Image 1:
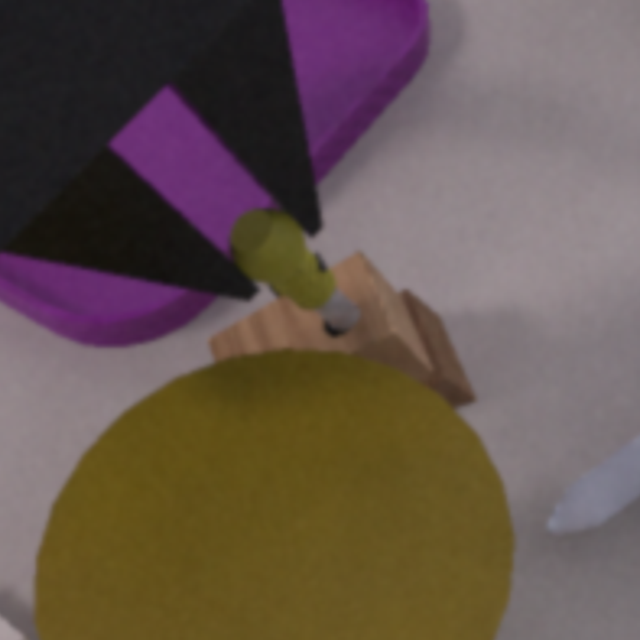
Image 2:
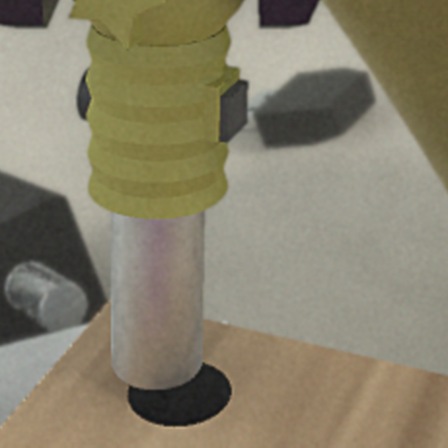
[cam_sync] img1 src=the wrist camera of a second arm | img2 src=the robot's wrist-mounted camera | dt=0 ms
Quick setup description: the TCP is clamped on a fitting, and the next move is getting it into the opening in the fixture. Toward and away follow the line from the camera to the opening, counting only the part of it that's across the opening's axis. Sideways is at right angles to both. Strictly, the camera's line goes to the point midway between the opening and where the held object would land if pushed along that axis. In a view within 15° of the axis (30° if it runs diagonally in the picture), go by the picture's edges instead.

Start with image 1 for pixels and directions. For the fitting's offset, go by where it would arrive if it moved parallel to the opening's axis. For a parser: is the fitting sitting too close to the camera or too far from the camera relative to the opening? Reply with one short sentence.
It is too close to the camera.
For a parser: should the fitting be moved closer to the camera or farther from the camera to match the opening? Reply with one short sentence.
It should be moved farther from the camera.
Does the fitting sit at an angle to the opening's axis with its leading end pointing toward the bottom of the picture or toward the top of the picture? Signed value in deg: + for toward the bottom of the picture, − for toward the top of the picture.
-1
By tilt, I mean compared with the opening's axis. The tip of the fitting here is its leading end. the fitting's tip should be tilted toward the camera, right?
yes
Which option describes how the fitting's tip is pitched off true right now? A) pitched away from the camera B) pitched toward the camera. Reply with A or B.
A
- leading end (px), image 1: x=345, y=316
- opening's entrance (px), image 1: x=338, y=321
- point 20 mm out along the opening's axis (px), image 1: x=300, y=284
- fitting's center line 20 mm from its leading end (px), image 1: x=308, y=283
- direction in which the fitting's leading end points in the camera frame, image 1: [0.34, 0.30, 0.89]
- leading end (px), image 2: x=157, y=363
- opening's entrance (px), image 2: x=179, y=392
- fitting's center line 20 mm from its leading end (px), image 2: x=158, y=156
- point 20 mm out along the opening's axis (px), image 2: x=175, y=188
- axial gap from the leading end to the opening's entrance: 1.5 mm
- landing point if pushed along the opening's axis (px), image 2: x=157, y=378
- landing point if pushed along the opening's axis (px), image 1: x=348, y=319
